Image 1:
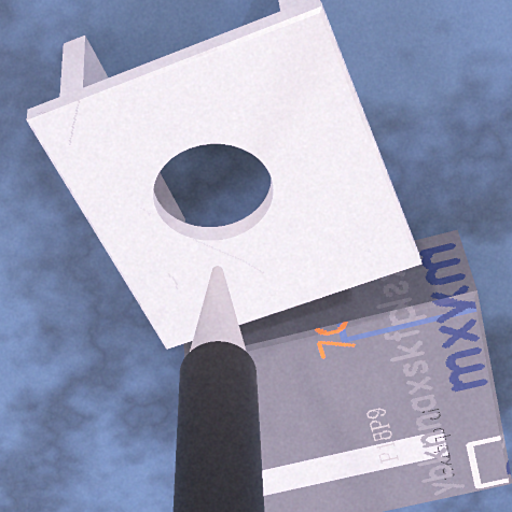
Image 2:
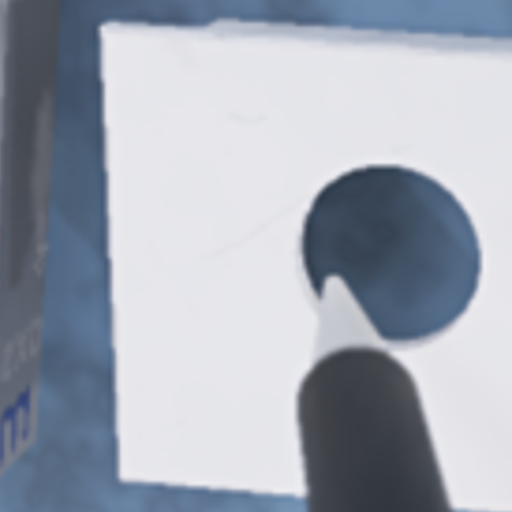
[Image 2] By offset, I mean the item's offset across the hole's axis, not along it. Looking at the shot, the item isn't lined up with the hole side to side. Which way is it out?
Left
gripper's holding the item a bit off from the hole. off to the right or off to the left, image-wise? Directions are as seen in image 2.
to the left
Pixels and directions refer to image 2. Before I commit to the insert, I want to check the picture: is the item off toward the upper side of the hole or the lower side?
It's off toward the upper side in the picture.
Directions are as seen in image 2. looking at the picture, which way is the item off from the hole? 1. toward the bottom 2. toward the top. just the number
2
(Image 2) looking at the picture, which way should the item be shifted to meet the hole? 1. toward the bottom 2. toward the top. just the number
1
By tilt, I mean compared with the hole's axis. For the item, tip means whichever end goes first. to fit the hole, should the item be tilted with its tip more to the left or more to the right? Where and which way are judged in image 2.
right
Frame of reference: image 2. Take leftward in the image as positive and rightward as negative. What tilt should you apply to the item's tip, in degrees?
-14°
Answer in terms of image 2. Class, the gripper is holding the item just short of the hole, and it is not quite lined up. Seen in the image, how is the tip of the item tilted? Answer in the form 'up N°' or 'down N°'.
up 3°
